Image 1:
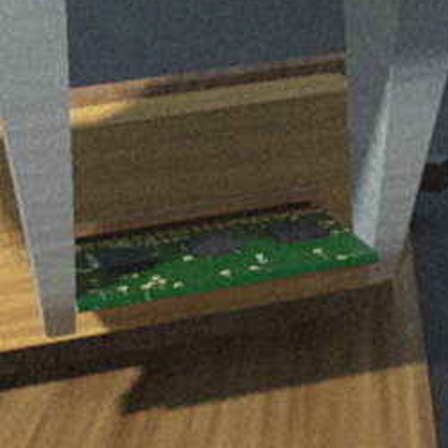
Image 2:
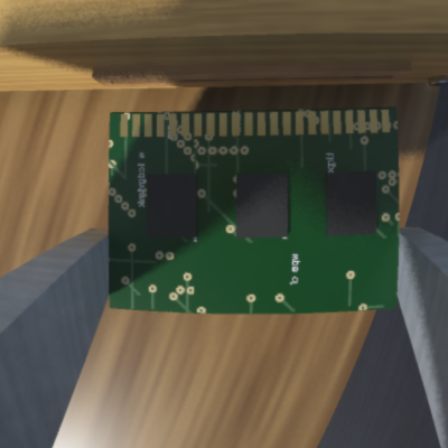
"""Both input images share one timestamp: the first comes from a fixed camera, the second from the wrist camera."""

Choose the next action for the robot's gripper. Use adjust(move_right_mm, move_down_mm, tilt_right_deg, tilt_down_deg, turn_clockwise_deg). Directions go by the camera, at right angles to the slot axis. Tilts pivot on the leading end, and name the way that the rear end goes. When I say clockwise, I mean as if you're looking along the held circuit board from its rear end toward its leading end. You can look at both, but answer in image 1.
adjust(0.0, 0.2, 0, 0, 0)
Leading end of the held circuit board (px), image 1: [186, 232]
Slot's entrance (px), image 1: [180, 226]
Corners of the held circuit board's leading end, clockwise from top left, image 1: [50, 249], [315, 206], [316, 215], [51, 258]
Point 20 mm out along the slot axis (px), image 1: [206, 254]
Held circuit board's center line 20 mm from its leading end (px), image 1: [213, 261]
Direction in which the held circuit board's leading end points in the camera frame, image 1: [-0.29, -0.11, 0.95]
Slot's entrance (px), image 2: [252, 79]
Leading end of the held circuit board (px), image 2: [253, 110]
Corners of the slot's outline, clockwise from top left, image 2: [108, 81], [396, 75], [392, 78], [112, 83]
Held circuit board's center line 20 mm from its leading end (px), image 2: [253, 237]
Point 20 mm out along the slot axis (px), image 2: [253, 205]
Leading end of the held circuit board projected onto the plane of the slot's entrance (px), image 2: [252, 79]
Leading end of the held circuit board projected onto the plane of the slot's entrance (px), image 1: [180, 225]

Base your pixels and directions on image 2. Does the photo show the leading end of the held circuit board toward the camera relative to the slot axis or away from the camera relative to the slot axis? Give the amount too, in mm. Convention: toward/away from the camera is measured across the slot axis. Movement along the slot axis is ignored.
0 mm
